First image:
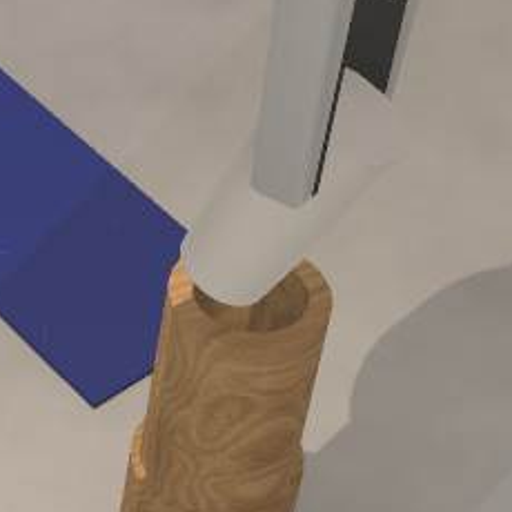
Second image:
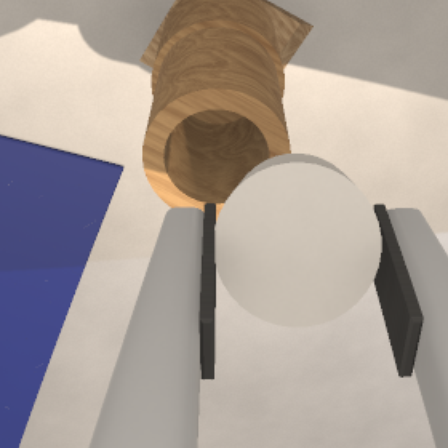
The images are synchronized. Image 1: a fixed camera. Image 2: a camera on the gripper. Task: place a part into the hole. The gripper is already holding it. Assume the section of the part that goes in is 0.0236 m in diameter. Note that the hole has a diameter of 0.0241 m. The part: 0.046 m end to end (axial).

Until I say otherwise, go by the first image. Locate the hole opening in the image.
(251, 292)
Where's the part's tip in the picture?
(224, 266)
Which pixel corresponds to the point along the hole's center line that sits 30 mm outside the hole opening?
(274, 178)
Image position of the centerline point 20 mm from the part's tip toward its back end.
(276, 201)
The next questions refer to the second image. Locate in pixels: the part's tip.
(294, 200)
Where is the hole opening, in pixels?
(216, 158)
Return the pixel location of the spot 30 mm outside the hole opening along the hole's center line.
(215, 227)
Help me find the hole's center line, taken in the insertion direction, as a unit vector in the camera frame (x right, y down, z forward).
[0.00, -0.56, 0.83]
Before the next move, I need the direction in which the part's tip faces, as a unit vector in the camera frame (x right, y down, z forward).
[0.08, -0.22, 0.97]
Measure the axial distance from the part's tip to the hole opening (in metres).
0.0182
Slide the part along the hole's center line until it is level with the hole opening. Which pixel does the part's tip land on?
(288, 160)
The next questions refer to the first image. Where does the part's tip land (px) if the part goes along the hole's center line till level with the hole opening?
(210, 336)
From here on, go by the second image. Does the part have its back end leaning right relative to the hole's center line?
no
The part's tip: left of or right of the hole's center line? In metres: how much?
0.0163 m right
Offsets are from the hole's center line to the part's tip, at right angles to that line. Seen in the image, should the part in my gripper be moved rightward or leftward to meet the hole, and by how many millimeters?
Leftward, 16.3 mm
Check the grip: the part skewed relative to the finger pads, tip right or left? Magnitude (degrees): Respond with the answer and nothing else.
4.8 degrees right
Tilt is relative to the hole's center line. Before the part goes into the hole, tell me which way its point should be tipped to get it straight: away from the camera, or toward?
Toward
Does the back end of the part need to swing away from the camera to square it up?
Yes
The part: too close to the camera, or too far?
Too far
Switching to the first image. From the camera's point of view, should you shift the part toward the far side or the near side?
The far side
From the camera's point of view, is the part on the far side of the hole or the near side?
The near side
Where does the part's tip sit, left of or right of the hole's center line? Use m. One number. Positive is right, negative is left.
-0.0063
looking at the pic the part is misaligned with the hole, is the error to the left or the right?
to the left
